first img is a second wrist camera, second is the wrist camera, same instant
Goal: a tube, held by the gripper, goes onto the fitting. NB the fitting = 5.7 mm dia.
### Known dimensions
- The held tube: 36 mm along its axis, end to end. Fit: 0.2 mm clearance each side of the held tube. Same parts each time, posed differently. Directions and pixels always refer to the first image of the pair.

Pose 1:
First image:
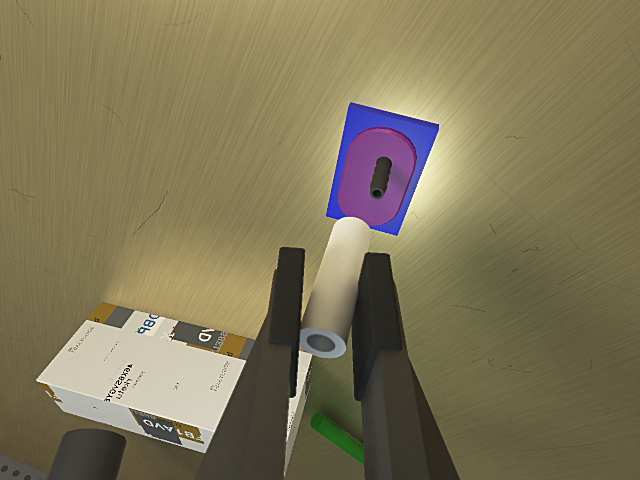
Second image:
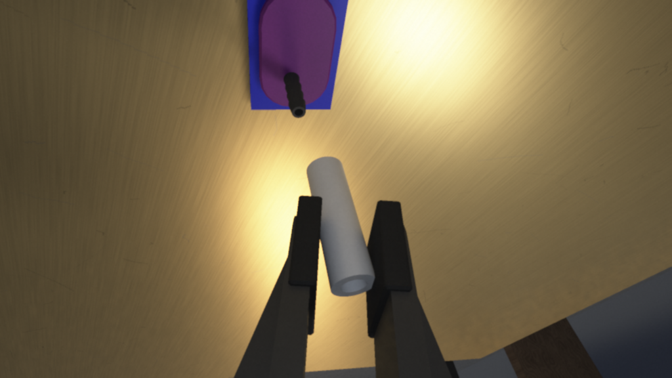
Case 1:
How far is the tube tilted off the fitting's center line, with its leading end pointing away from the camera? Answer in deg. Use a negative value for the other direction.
0.0

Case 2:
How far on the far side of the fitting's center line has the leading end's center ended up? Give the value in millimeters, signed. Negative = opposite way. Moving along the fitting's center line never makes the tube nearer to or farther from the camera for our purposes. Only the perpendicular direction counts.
-2
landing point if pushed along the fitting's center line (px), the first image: (365,184)

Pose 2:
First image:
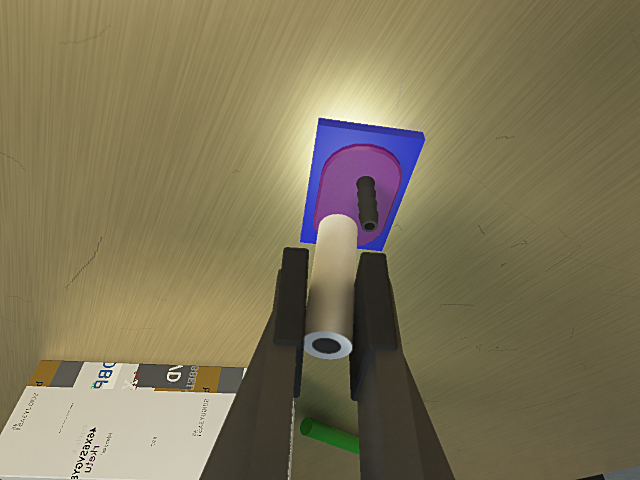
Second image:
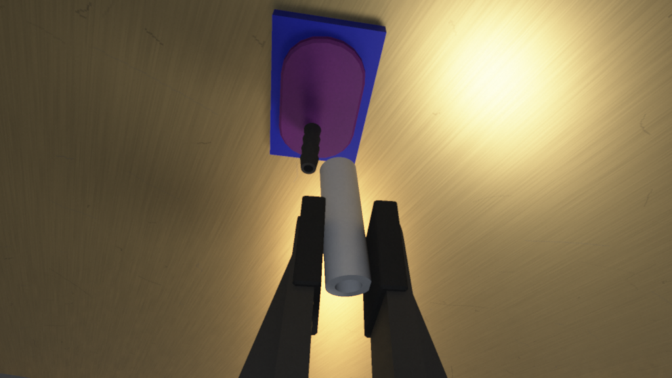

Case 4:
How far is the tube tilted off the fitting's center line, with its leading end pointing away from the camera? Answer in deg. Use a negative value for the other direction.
3.5
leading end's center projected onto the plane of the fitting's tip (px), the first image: (338,226)
